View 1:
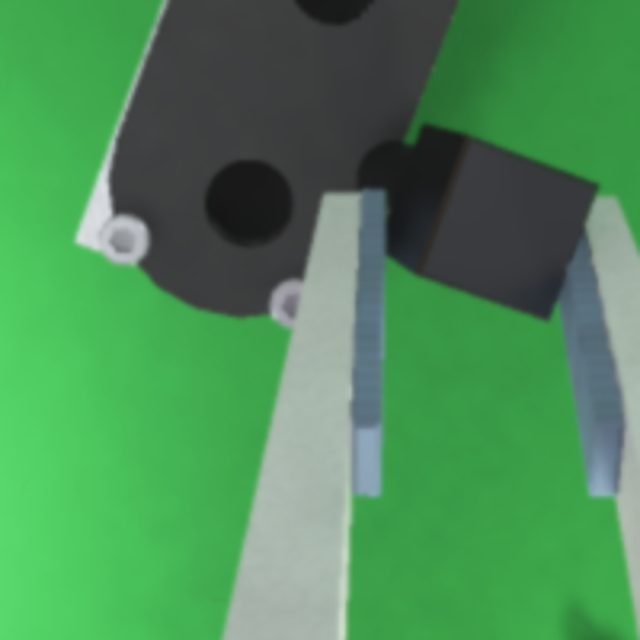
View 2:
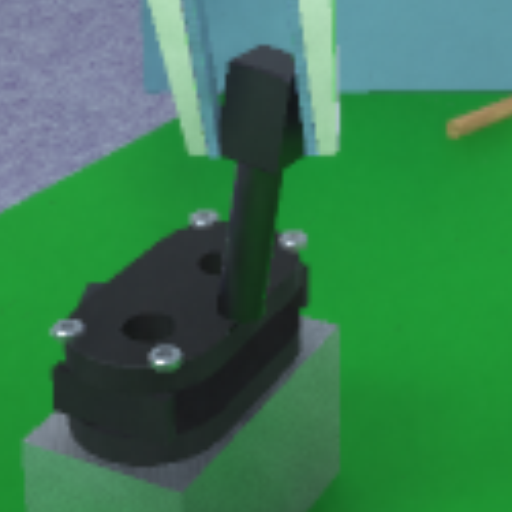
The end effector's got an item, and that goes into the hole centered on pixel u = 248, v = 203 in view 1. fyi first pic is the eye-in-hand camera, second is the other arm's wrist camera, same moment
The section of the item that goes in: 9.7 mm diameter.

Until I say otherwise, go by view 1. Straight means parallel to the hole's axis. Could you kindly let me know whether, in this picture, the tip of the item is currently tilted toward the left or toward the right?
The tip is tilted toward the left.

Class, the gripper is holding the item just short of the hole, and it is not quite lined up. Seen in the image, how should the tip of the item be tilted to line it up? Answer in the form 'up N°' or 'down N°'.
up 2°

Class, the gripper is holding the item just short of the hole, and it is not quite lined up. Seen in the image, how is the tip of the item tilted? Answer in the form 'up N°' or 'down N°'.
down 2°

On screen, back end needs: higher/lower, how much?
Lower, 2°

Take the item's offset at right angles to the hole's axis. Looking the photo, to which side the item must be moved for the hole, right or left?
Left

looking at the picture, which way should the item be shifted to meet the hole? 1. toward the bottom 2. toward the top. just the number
1

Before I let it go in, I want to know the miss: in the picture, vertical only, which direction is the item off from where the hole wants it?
Up
